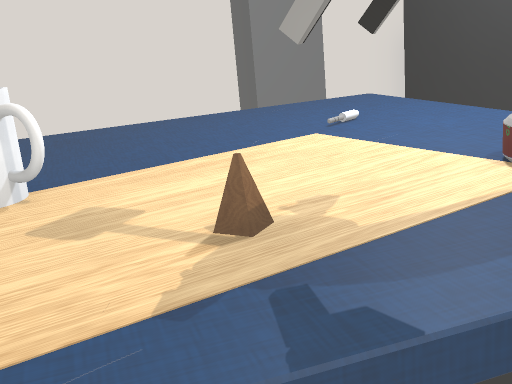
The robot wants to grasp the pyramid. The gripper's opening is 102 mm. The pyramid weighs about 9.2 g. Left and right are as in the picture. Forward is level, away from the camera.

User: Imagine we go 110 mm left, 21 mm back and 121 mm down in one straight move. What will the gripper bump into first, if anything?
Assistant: The pyramid
